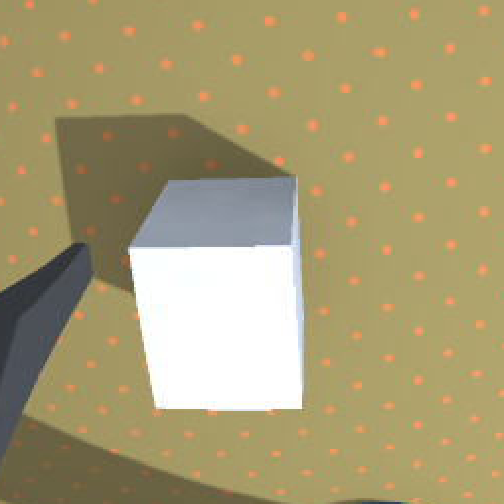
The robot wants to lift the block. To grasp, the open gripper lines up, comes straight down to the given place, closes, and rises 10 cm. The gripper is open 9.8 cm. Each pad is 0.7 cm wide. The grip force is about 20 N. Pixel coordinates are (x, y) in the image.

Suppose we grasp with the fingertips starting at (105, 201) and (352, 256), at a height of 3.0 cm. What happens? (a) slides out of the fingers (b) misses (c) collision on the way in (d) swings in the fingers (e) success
e
